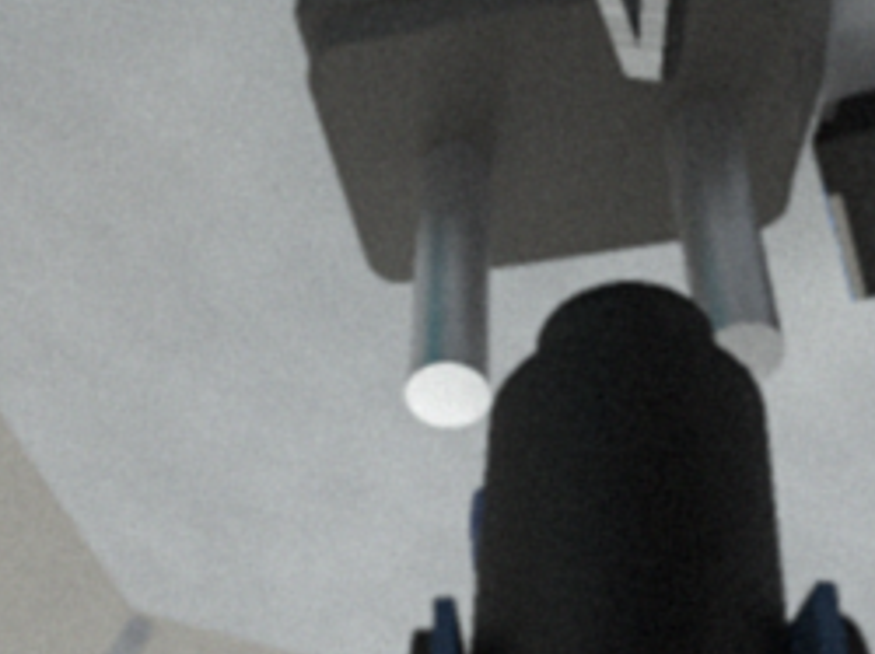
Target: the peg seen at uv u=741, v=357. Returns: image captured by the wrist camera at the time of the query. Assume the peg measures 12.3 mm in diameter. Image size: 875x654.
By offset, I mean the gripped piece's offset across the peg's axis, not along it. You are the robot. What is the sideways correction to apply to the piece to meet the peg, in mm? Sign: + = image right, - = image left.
+14.4 mm
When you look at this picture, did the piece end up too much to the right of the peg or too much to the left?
left
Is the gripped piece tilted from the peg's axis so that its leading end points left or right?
right
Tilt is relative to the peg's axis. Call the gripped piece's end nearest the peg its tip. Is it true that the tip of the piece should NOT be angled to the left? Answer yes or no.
no
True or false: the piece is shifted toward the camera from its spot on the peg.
True
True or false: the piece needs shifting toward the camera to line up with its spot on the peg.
False
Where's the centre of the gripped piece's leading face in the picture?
x=624, y=352
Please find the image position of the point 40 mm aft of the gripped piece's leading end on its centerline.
x=626, y=638
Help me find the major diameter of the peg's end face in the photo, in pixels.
90 px
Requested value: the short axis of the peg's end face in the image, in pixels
64 px
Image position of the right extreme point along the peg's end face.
x=785, y=348
